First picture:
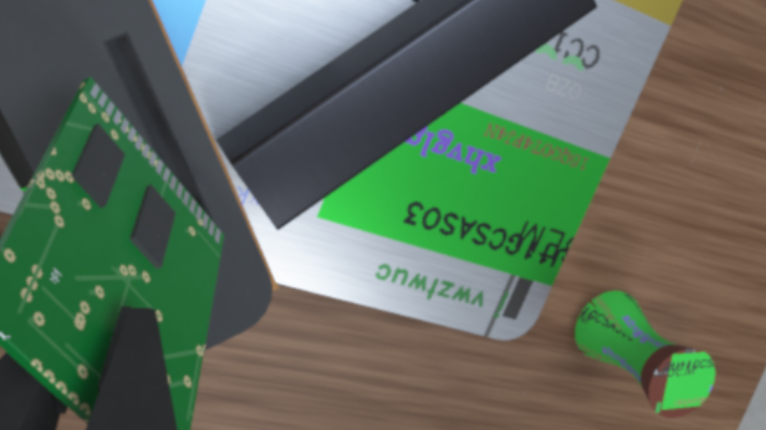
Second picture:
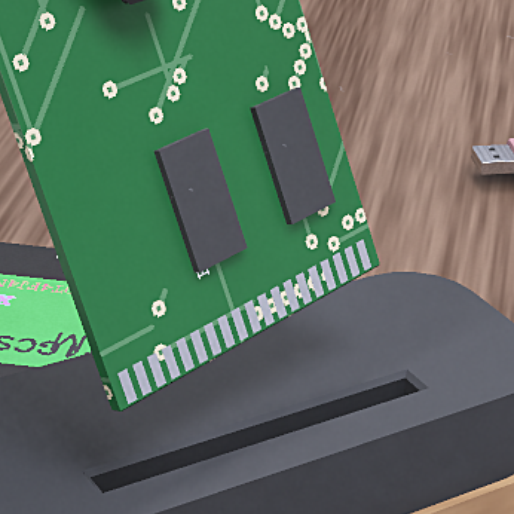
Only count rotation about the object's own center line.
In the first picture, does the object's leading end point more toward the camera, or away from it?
away
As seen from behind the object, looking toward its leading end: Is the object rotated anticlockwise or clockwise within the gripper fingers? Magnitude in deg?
32 degrees anticlockwise
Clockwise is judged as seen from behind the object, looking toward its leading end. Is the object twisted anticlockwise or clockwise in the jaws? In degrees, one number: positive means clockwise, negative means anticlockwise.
-32
